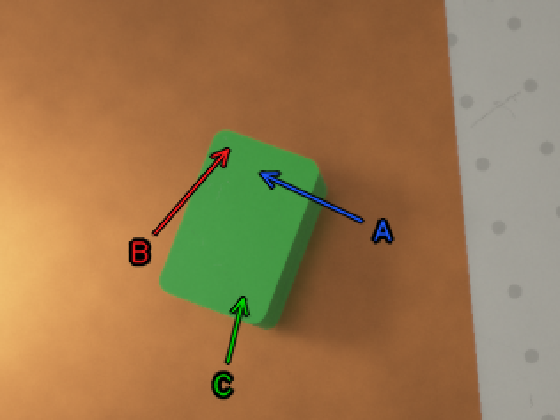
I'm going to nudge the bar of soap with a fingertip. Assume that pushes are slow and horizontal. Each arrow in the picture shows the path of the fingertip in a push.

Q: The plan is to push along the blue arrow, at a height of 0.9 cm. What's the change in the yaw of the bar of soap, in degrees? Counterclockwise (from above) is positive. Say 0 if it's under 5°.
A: 34

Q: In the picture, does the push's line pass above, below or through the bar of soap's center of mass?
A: Above it

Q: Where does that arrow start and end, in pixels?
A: From (361, 220) to (262, 173)
